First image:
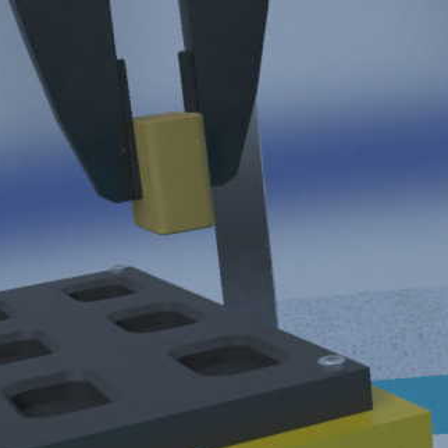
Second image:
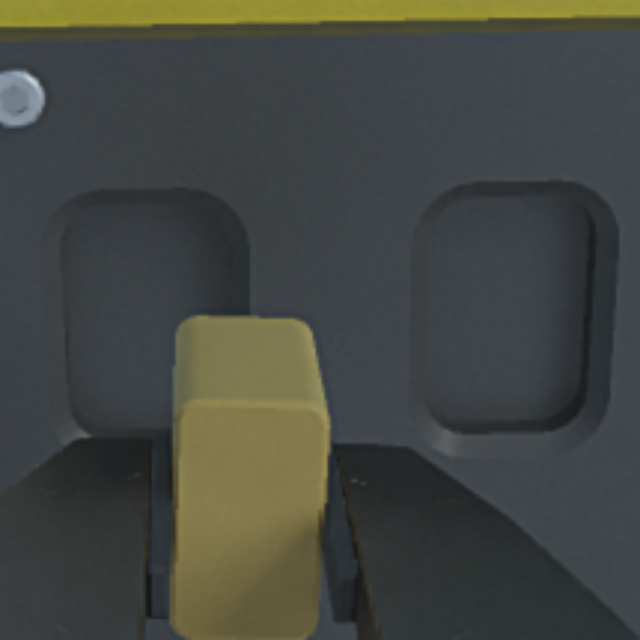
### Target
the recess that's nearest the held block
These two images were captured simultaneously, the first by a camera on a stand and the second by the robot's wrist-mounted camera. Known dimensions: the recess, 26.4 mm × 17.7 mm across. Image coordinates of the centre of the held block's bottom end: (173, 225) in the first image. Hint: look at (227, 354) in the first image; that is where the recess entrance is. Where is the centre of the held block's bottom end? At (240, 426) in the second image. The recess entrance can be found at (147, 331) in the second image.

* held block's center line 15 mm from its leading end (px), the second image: (245, 490)
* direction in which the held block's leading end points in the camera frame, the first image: [0.12, 0.94, 0.30]
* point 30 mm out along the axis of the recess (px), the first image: (212, 217)
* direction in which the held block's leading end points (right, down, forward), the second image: [-0.03, -0.38, 0.92]
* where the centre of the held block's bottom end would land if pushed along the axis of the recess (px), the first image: (190, 363)

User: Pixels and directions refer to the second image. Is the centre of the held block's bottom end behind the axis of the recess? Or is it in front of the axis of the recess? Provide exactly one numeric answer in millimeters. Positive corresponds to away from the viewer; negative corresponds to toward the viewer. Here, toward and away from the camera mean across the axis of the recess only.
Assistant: -0.6
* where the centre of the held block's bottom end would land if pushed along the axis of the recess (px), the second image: (233, 325)
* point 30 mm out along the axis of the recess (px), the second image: (141, 433)

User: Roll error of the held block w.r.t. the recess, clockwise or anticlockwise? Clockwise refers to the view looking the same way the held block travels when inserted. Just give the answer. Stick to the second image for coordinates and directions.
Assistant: clockwise

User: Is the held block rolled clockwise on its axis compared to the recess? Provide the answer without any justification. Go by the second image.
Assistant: yes
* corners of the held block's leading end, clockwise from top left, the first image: (135, 225), (184, 216), (214, 226), (162, 236)
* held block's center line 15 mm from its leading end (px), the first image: (164, 152)
